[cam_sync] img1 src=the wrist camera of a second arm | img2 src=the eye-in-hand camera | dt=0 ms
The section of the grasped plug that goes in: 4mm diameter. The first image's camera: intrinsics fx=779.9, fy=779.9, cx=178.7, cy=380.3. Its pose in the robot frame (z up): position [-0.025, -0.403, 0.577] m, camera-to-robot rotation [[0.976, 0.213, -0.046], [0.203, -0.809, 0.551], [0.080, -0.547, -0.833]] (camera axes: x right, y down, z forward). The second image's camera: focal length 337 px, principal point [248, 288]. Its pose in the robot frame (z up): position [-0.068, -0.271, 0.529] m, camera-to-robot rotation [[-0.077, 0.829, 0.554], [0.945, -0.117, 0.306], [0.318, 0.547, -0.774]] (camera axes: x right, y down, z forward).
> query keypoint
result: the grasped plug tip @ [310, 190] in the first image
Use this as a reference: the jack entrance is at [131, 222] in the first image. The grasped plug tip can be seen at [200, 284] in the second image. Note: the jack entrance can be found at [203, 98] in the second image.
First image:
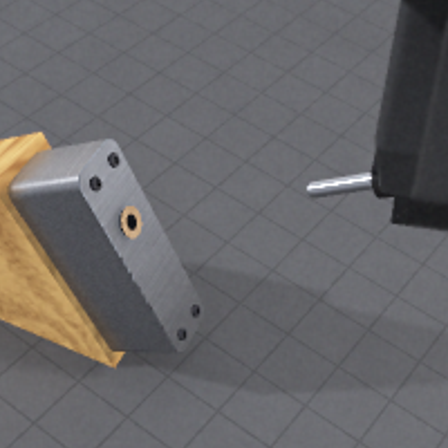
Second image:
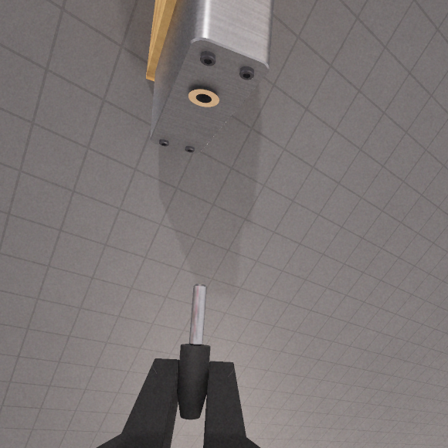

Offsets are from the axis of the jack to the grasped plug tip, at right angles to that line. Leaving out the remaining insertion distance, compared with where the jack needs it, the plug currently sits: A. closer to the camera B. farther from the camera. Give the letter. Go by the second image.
A
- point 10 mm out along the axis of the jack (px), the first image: [159, 219]
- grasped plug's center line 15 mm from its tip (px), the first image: [366, 181]
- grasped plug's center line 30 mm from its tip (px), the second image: [192, 387]
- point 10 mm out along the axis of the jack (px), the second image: [201, 131]
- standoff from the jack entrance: 55.9 mm
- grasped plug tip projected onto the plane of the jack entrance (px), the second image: [214, 97]
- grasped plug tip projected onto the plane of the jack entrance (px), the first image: [131, 210]
